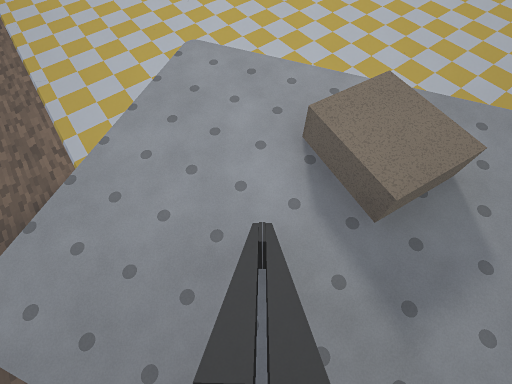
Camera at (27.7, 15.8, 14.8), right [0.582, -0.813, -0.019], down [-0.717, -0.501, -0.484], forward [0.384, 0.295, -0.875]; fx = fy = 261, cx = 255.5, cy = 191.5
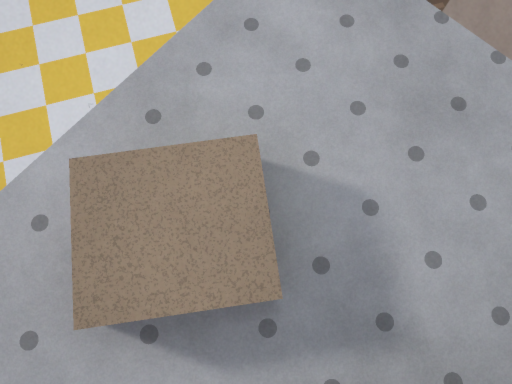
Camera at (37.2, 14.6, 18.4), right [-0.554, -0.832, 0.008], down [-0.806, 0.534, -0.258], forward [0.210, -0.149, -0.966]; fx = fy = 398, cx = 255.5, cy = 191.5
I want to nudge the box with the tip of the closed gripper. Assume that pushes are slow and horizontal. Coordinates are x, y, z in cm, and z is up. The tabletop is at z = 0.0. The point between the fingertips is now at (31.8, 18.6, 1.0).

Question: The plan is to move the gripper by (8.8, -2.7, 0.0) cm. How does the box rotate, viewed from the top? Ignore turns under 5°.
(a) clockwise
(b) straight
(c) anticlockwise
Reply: b

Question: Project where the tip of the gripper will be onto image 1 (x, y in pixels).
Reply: (373, 152)
